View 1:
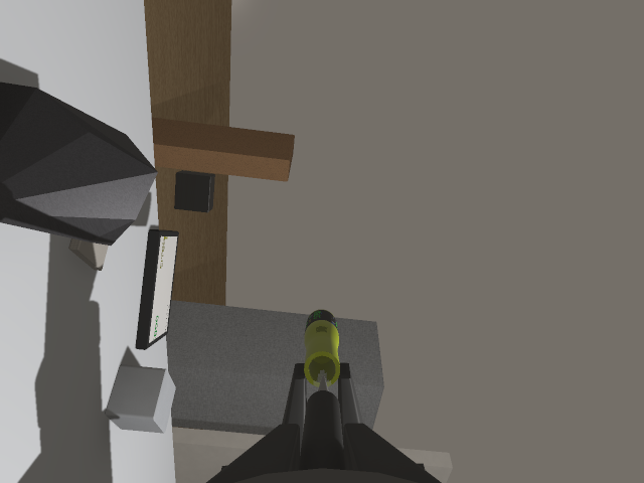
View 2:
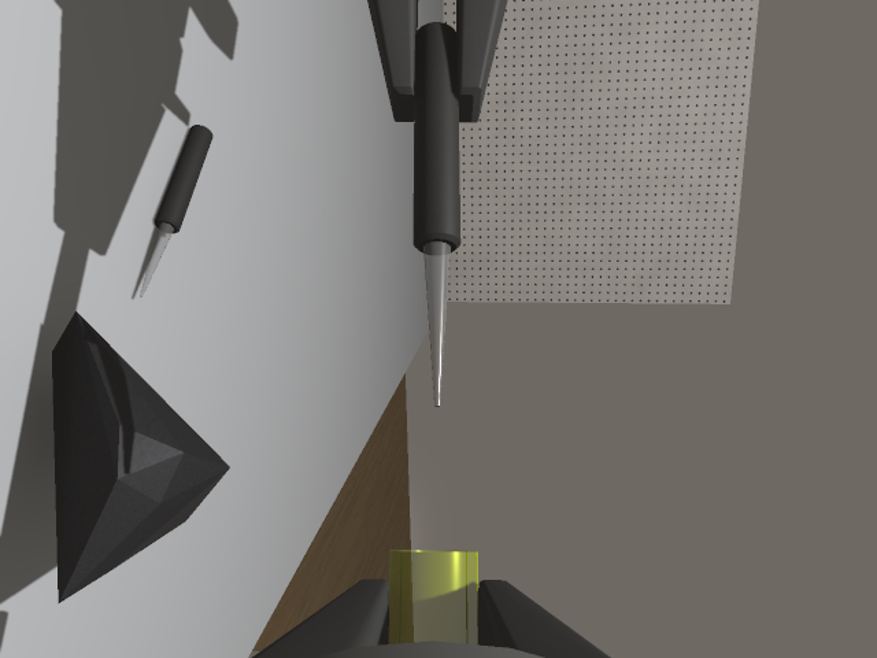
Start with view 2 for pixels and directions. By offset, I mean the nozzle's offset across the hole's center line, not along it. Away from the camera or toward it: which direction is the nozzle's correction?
Toward the camera.
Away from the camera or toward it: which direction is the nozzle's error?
Away from the camera.
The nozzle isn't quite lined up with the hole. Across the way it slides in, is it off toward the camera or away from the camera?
away
